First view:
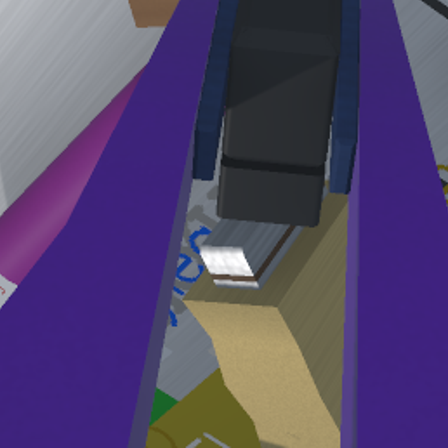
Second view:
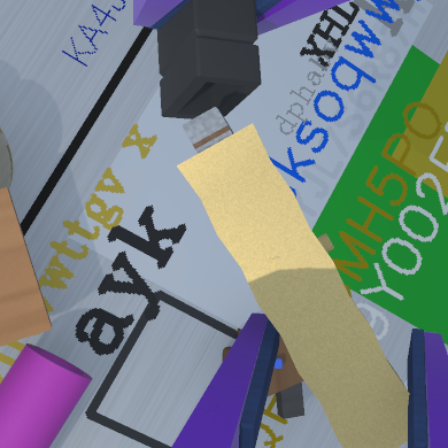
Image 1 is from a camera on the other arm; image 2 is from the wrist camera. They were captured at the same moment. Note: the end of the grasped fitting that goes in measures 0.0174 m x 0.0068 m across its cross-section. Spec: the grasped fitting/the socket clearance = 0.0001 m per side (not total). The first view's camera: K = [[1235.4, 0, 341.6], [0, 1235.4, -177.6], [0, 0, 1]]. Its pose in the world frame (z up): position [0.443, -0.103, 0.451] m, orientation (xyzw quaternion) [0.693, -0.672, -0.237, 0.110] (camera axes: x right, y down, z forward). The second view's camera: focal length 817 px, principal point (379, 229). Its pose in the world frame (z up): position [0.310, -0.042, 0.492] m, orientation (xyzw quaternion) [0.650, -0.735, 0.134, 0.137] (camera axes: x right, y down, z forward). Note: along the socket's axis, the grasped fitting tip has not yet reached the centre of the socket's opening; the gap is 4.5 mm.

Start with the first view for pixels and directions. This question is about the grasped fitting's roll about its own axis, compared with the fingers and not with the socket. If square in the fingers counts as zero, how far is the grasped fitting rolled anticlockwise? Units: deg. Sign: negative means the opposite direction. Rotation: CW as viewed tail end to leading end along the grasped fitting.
-5
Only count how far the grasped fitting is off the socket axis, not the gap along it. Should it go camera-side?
No.
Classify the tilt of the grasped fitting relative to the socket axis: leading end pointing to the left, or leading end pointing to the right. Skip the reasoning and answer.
left
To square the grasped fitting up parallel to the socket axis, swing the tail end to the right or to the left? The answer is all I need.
left
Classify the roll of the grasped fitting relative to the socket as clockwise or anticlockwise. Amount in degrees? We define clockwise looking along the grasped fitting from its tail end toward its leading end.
anticlockwise, 28°
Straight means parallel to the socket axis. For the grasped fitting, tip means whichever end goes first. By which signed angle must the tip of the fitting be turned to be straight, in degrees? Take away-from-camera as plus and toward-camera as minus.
-2°
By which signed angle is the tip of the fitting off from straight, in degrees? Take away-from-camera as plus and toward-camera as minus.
+2°
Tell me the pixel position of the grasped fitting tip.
(256, 199)
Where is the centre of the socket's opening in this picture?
(273, 164)
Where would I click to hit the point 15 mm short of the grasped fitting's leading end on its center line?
(301, 295)
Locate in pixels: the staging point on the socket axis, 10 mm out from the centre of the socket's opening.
(266, 232)
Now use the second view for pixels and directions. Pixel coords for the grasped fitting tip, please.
(204, 121)
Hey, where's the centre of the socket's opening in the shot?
(209, 100)
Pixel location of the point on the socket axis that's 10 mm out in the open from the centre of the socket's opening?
(212, 152)
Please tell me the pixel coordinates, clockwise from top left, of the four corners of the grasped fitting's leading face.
(182, 124), (215, 106), (224, 118), (194, 134)
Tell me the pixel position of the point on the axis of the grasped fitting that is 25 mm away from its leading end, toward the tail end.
(273, 240)
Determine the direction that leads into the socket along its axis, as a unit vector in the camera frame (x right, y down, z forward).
[-0.09, -0.98, 0.17]
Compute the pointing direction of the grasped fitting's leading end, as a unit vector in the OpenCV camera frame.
[-0.50, -0.87, -0.06]
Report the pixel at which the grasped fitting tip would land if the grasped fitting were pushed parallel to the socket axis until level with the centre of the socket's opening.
(202, 97)
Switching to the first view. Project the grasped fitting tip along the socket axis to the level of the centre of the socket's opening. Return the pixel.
(259, 168)
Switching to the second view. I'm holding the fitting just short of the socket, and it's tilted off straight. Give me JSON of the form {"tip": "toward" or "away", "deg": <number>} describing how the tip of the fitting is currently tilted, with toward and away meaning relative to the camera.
{"tip": "toward", "deg": 8}
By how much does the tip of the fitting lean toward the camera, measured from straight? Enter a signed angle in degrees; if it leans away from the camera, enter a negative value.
8°
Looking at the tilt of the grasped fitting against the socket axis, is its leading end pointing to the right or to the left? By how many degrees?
left, 26°
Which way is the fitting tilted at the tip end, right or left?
Left
